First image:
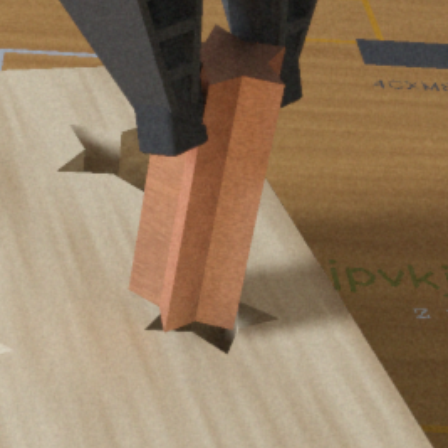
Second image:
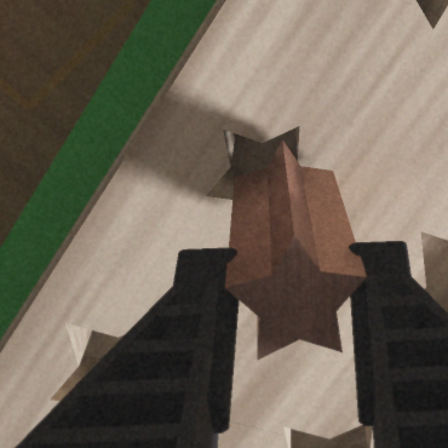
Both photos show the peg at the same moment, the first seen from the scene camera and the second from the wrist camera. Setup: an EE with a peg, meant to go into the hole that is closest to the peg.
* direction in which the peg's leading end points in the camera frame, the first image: [-0.14, 0.86, 0.49]
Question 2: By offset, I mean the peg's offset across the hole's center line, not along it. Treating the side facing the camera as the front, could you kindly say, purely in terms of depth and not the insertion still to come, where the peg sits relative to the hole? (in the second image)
Behind it
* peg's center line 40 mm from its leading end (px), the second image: (294, 273)
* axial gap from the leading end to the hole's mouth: 3.7 mm
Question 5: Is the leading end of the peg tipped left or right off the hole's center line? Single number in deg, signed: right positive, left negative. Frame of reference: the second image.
-2
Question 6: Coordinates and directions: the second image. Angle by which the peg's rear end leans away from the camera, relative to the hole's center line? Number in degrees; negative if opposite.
-7
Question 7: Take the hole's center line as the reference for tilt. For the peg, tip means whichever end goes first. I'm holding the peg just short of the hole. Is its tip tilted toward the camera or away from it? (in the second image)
Away from the camera.
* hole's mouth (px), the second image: (264, 175)
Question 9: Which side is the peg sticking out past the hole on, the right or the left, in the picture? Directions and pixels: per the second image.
right
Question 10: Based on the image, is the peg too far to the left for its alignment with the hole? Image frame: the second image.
No
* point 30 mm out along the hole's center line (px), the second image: (261, 248)
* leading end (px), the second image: (285, 188)
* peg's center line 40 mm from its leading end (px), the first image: (223, 108)
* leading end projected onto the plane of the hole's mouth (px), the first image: (185, 316)
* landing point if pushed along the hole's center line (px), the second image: (284, 181)
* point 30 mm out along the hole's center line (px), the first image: (221, 162)
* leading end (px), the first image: (187, 299)
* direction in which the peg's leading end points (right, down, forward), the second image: [-0.12, -0.26, 0.96]
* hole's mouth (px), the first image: (206, 311)
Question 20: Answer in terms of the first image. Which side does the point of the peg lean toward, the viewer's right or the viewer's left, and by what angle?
The viewer's left, 4°
